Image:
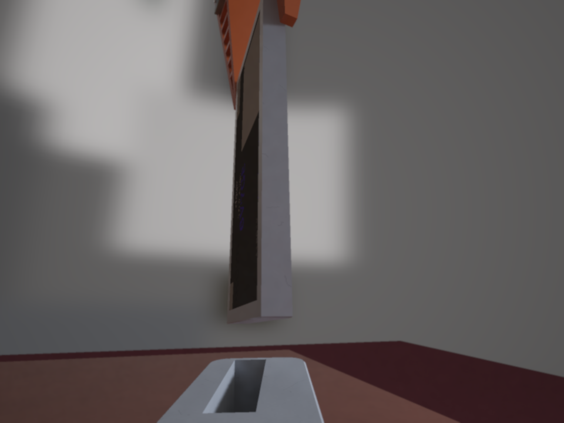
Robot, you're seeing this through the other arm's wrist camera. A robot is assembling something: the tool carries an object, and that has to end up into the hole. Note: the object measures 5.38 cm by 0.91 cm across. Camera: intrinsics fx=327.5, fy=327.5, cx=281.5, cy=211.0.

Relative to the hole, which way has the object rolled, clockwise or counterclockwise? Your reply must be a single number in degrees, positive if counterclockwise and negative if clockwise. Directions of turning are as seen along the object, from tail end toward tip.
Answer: 19
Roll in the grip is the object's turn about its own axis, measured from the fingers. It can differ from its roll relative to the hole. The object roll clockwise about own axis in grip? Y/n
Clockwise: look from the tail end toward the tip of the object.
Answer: Yes
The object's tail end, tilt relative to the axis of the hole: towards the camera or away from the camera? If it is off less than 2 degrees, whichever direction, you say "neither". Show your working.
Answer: Tip at (253, 321)
50 mm back along its center line: (255, 189)
If it were straight, that would be at (253, 182)
The difference has a component of 5.2 px away from the camera
At about 0.75 px/mm, that's 5.2 / 0.75 = 6.9 mm
Its tail end leans asin(6.9 / 50) = 8° that way, so its tip points towards the camera
=> Away
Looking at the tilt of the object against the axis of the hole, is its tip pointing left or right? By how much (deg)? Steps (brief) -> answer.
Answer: Tip at (253, 321)
50 mm back along its center line: (255, 189)
If it were straight, that would be at (253, 182)
The difference has a component of 2.1 px right
At about 2.58 px/mm, that's 2.1 / 2.58 = 0.8 mm
Its tail end leans asin(0.8 / 50) = 1° that way, so its tip points left
=> Left, 1 degree
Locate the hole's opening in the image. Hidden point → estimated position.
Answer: (242, 379)
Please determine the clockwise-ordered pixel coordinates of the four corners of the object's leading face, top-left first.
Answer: (226, 323), (261, 317), (292, 317), (248, 323)
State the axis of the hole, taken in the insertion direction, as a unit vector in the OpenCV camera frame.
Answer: [0.02, 0.98, -0.22]
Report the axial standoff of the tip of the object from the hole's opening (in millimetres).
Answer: 18.3 mm
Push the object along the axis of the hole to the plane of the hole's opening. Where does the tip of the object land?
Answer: (253, 379)
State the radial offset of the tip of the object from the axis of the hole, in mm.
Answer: 3.5 mm
